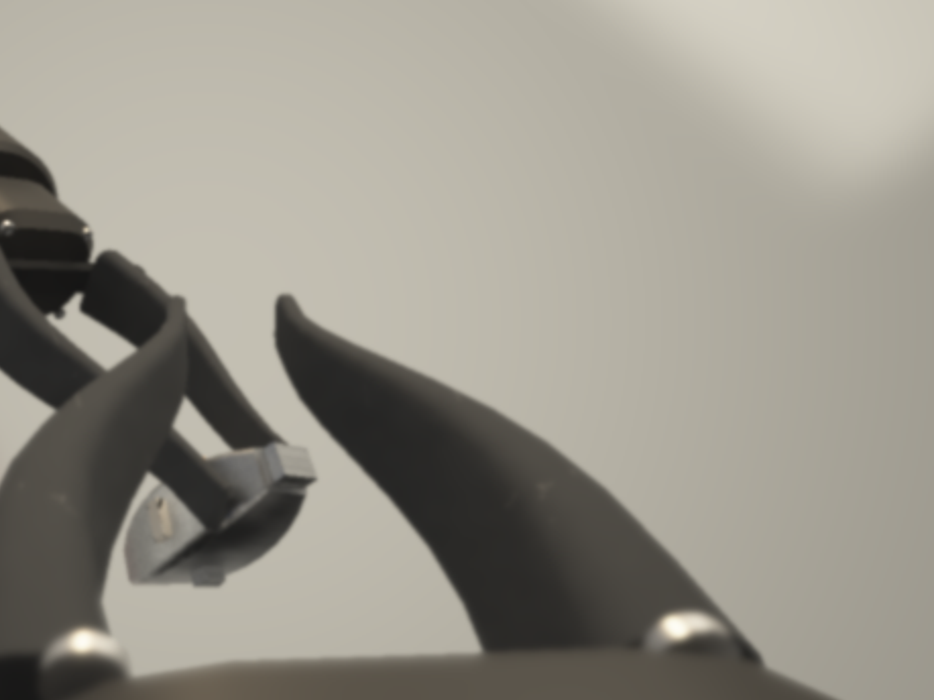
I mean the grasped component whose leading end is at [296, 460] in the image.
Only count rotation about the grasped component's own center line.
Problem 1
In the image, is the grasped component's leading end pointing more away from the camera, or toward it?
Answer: Toward

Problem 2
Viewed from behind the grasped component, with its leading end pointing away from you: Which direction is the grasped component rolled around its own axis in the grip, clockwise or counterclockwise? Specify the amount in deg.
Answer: 16° counterclockwise

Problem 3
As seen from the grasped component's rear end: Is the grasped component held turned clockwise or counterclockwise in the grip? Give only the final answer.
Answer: Counterclockwise

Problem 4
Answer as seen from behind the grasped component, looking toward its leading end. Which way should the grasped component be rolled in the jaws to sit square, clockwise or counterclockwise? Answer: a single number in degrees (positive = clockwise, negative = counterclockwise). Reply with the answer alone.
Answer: +16

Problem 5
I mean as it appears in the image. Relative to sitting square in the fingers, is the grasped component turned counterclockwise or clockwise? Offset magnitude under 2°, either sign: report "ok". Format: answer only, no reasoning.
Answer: Clockwise
